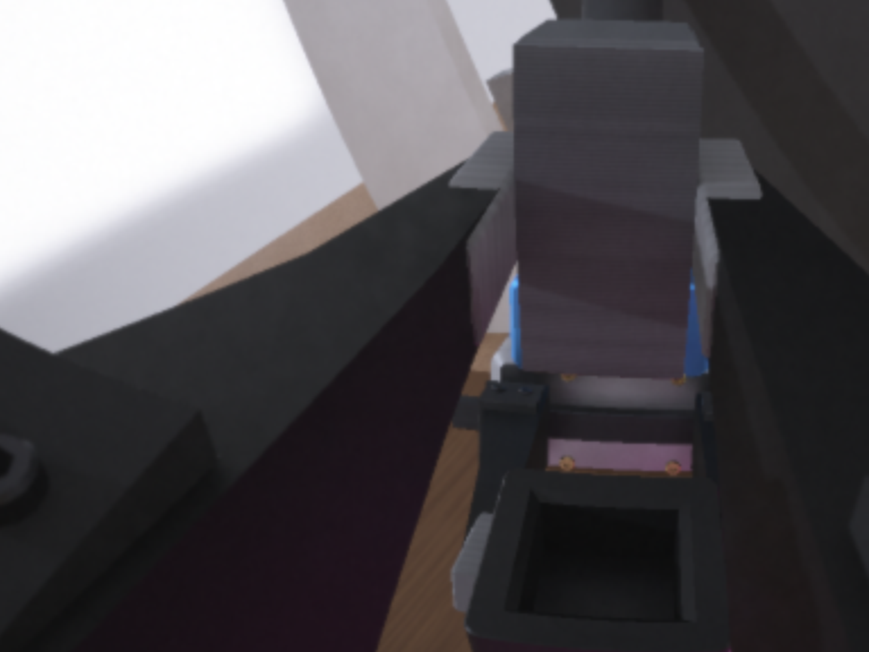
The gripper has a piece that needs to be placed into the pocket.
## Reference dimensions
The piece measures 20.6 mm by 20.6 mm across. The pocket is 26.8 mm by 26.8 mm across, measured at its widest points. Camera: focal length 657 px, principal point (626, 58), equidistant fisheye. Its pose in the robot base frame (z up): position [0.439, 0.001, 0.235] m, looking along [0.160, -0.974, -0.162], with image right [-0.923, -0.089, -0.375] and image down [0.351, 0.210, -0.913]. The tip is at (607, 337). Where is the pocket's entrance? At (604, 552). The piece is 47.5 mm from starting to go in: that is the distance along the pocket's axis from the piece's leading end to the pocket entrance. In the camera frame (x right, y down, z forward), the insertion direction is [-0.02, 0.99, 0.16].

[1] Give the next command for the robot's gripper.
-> It's lined up and straight, so slide it straight in.
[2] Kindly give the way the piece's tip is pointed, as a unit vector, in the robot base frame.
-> [0.39, 0.05, -0.92]
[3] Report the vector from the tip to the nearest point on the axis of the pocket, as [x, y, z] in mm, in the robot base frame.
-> [-0.2, 2.0, 0.0]
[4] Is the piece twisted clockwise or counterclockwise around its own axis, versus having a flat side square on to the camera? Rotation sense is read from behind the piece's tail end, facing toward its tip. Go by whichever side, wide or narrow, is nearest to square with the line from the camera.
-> clockwise
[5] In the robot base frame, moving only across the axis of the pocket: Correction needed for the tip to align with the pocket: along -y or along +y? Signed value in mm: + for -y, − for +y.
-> -2.0
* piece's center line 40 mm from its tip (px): (612, 57)
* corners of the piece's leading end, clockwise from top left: (550, 301), (672, 306), (675, 379), (530, 371)
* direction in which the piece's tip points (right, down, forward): [-0.02, 0.99, 0.16]
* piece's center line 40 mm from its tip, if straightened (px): (612, 57)
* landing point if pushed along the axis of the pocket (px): (605, 544)
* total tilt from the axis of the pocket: 0°
